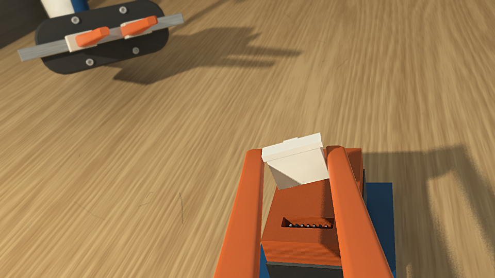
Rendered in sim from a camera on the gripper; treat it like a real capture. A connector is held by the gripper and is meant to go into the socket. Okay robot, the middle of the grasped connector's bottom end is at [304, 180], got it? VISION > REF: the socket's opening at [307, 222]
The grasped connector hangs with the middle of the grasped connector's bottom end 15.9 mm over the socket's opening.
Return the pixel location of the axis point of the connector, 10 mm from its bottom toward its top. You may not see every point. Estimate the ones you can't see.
[294, 155]

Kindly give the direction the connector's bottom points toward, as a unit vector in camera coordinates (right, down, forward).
[0.35, 0.81, 0.47]

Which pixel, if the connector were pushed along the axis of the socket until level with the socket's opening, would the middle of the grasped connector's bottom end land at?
[311, 215]

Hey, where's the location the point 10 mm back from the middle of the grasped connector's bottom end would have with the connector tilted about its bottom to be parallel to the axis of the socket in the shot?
[299, 155]

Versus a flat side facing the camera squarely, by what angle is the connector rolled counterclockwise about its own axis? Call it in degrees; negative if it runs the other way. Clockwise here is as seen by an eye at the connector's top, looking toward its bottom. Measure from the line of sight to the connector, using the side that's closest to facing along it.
-10

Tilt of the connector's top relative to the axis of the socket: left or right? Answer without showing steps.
left

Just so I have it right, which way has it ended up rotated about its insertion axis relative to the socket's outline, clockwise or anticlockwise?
Anticlockwise

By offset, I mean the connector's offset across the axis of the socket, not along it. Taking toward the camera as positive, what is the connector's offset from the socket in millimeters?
-3 mm

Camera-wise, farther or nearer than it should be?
Farther
